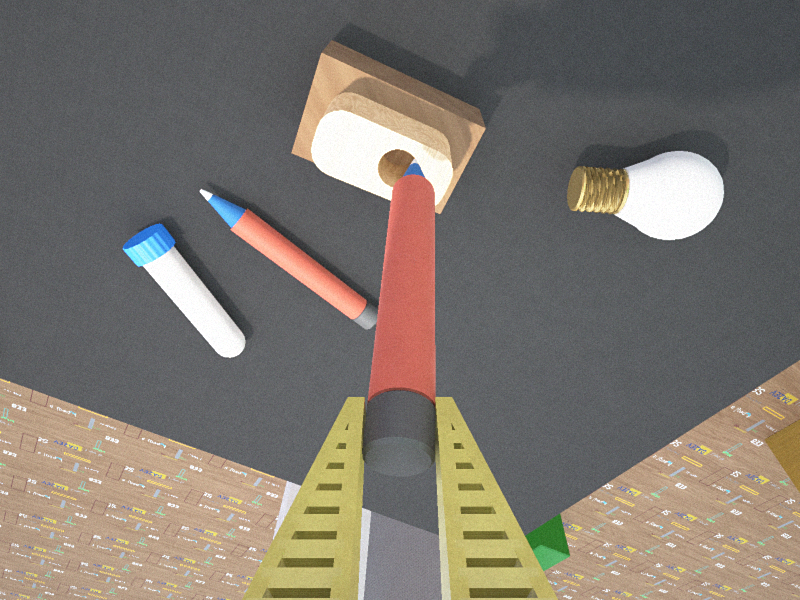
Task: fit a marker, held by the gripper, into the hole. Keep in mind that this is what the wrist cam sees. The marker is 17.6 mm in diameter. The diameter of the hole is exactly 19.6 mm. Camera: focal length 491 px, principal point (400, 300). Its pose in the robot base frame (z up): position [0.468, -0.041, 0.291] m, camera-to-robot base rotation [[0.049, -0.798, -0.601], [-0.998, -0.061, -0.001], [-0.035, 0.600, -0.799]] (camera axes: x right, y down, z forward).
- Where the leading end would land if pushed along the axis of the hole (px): (415, 152)
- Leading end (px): (415, 160)
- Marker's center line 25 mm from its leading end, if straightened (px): (414, 183)
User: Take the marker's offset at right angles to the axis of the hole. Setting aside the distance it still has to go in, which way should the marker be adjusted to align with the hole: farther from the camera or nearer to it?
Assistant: Farther
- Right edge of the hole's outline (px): (418, 170)
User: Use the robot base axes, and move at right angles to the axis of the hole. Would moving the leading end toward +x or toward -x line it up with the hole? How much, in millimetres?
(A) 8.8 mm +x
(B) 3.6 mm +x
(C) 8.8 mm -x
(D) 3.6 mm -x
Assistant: C
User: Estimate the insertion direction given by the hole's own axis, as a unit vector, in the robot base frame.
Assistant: [0.00, 0.00, -1.00]
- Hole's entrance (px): (398, 169)
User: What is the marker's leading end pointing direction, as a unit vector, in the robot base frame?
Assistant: [0.12, -0.01, -0.99]
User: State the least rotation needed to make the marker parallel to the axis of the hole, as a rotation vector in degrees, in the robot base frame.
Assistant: [1, 7, 0]
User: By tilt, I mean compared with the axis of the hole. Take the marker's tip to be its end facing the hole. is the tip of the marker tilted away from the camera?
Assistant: no
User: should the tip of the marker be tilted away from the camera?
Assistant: yes
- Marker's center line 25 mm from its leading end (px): (413, 189)
